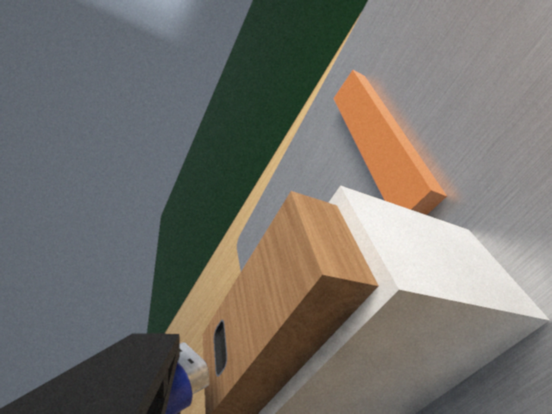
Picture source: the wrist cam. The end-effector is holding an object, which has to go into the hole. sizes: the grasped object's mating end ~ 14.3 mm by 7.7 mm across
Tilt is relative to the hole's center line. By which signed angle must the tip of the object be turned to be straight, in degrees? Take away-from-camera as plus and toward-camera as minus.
-7°
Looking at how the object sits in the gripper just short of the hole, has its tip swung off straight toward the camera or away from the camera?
Its tip has swung 7° away from the camera.
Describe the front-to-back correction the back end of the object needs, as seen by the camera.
Leaning away from the camera
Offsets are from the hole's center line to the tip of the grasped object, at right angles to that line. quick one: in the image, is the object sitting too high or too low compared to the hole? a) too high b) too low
b
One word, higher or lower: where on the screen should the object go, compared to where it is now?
higher
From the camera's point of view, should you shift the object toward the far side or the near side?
The far side
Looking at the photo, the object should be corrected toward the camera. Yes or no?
No
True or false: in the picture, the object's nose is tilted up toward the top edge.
True
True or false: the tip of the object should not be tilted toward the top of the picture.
True
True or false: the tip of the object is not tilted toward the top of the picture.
False
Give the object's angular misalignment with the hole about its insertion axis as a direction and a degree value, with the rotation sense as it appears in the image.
anticlockwise 31 deg
